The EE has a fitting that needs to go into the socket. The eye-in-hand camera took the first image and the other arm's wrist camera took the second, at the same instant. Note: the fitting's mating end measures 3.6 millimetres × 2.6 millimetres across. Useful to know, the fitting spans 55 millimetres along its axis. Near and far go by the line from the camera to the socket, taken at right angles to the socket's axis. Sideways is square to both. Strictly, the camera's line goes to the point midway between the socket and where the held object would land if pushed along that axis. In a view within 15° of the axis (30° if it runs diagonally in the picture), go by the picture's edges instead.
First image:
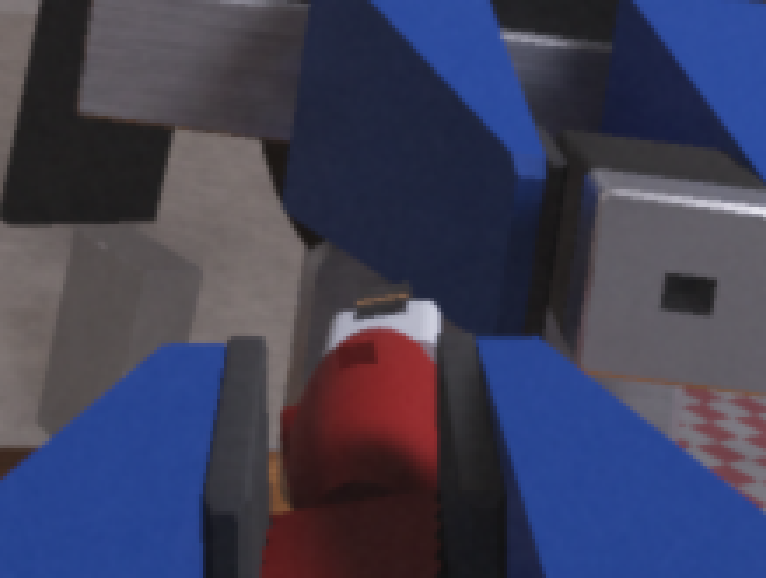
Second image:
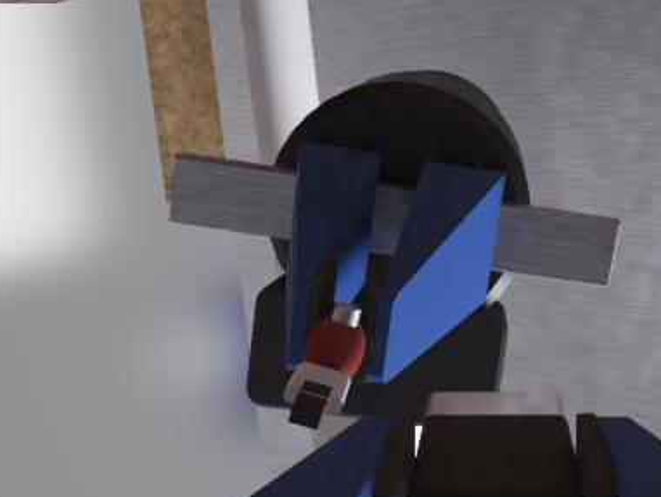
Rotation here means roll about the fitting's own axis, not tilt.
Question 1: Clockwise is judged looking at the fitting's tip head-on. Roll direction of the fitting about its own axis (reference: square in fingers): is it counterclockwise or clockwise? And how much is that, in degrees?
clockwise, 8°
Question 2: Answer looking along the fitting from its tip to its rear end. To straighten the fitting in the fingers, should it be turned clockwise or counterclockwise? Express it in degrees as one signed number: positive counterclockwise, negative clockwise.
8
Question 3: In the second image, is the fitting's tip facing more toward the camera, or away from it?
toward
